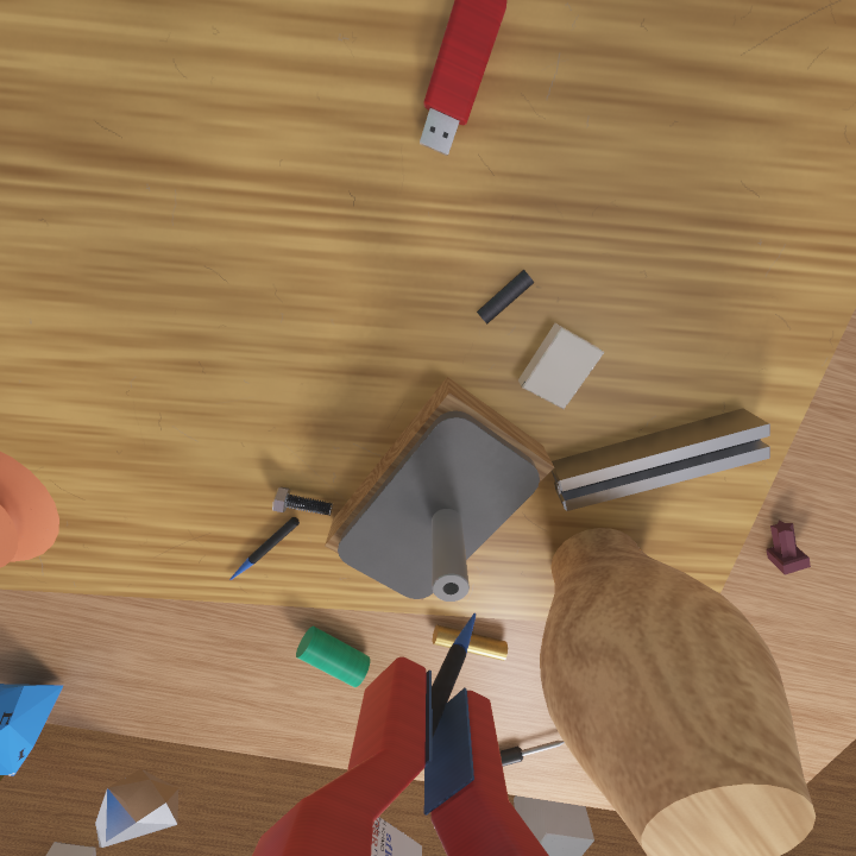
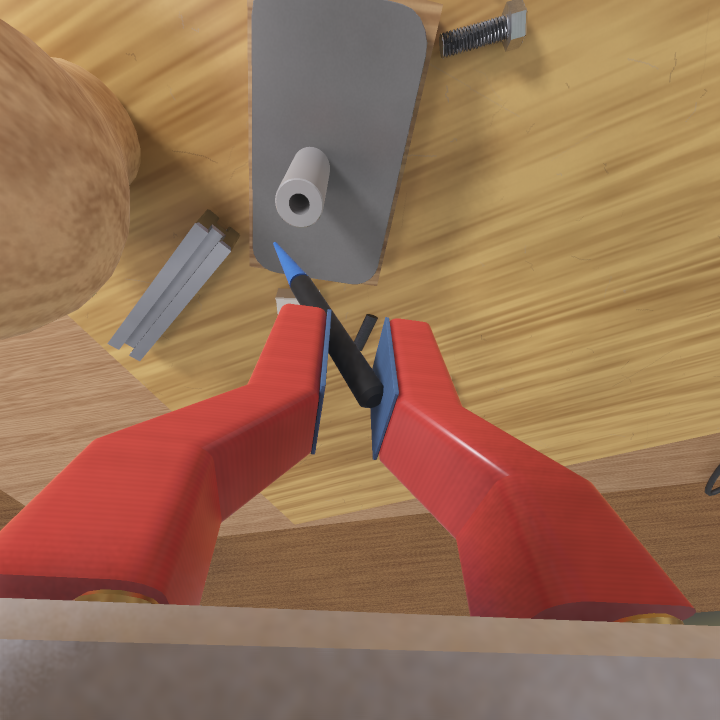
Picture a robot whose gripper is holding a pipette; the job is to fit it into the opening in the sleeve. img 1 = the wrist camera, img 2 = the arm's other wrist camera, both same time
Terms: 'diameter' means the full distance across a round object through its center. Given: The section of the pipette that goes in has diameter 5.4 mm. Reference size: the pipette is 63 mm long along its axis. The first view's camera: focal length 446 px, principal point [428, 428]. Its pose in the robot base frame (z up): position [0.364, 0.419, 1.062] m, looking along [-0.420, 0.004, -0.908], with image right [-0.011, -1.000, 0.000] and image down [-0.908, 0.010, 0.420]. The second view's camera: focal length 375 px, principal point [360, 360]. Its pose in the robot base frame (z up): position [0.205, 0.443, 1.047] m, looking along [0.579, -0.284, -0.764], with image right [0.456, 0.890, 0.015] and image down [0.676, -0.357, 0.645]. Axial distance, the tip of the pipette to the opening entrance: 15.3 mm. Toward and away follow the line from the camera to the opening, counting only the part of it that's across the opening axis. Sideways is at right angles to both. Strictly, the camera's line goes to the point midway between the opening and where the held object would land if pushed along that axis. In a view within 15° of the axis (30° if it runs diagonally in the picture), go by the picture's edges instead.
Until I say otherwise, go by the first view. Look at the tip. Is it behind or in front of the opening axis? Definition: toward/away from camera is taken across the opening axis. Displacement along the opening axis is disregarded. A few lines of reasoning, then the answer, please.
The first view: tip at [474, 614], opening at [450, 588]
The second view: tip at [275, 243], opening at [299, 204]
Let g be the gap along the axis, d the offset away from the first view's camera, and s the offset to the right in the first view
s ≈ 8.2 mm
In the first view it looks 9.2 mm out along the axis: 0.7 g + 0.71 d - 0.02 s = 9.2
In the second view it looks 12.5 mm out along the axis: 0.33 g - 0.52 d + 0.79 s = 12.5
Solving: g = 15.3 mm, d = -1.9 mm
Answer: In front
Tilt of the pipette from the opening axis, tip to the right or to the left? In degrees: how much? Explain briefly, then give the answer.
Tip at [474, 614]
30 mm back along its center line: [451, 667]
If it were straight, that would be at [484, 693]
The difference has a component of 30.5 px to the left
At about 3.31 px/mm, that's 30.5 / 3.31 = 9.2 mm
Its back end leans asin(9.2 / 30) = 18° that way, so its tip points to the right
Answer: 18° right
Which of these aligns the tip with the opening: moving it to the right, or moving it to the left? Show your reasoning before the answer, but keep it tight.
Tip at [474, 614], opening at [450, 588]
Gap along the axis ≈ 15.3 mm
Pushed straight in, it lands at [471, 583]
Its miss has a component of 20.7 px to the right
Scale that way ≈ 2.53 px/mm
Offset = 20.7 / 2.53 = 8.2 mm
Answer: Left
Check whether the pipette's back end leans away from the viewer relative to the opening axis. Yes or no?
No
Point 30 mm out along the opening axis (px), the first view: [455, 655]
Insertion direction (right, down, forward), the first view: [0.00, -0.42, 0.91]
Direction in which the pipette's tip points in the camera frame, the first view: [0.33, -0.14, 0.93]
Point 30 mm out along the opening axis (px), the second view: [285, 244]
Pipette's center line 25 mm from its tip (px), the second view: [304, 289]
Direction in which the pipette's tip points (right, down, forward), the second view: [-0.43, -0.64, 0.63]
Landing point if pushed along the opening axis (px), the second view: [282, 224]
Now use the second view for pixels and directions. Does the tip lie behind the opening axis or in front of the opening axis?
Behind
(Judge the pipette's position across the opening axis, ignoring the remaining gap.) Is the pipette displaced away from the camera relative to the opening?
Yes
